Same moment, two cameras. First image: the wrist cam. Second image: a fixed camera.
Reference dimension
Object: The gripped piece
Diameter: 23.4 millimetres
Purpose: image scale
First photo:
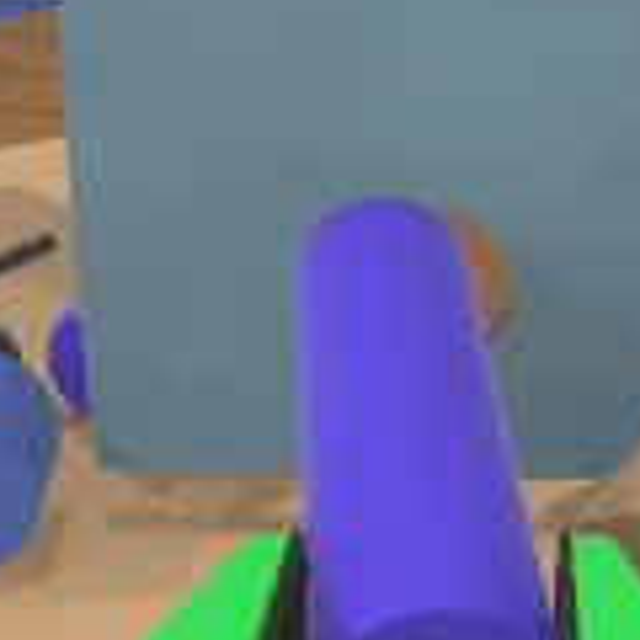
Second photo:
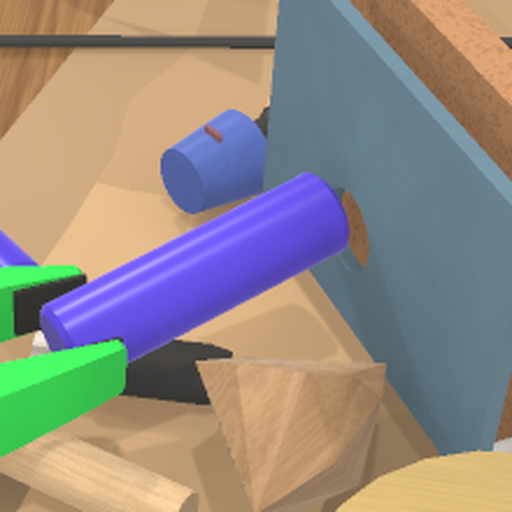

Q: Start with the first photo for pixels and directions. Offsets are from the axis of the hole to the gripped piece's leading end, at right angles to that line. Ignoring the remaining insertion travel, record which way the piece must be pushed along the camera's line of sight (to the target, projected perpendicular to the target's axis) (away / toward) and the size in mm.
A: Away, 2.2 mm
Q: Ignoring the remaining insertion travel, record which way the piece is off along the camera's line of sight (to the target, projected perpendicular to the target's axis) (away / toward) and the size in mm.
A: Toward, 2.2 mm
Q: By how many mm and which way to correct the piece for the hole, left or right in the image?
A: 6.8 mm right
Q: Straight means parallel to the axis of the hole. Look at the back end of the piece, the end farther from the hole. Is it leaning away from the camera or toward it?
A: Away
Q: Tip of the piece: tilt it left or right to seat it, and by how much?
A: Right by 10°
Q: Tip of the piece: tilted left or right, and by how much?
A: Left by 10°
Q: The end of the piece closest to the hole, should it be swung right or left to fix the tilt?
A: It should be swung right.
